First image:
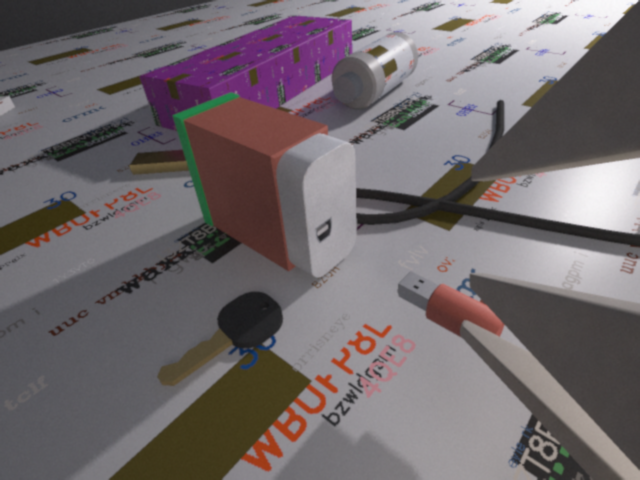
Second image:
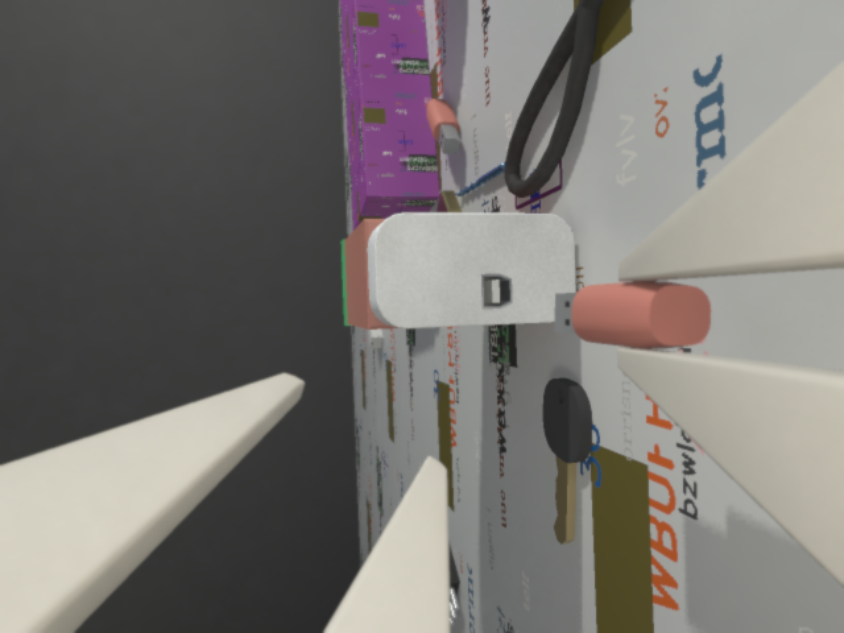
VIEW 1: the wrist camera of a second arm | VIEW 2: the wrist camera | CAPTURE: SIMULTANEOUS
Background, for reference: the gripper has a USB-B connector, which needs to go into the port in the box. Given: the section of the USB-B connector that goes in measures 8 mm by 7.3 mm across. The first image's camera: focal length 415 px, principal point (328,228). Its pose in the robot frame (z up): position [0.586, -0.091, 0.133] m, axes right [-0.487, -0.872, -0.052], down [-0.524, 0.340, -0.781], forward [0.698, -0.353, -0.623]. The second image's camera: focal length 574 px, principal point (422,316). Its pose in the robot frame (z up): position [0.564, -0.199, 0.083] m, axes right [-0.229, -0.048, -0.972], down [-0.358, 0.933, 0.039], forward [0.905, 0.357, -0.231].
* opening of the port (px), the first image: (324,231)
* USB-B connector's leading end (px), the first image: (403,284)
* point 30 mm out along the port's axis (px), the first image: (384,261)
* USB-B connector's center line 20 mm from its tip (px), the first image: (455,312)
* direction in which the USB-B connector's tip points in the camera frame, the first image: [-0.76, -0.38, 0.53]
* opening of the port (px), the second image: (496,291)
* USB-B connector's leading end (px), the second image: (570,313)
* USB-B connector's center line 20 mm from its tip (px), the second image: (625,314)
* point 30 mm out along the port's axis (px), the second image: (544,287)
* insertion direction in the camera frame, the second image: [-0.23, -0.02, 0.97]
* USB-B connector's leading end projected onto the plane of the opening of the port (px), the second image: (497,311)
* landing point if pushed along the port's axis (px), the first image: (315,238)
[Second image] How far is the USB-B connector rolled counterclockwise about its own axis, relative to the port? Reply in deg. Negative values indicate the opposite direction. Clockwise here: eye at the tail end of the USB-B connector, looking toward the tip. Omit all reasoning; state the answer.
-2.8
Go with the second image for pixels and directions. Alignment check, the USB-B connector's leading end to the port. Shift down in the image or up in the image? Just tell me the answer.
up
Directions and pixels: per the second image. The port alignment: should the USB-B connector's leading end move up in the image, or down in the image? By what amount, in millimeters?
5.7 mm up
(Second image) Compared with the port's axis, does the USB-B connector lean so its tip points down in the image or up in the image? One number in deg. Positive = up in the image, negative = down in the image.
0.0
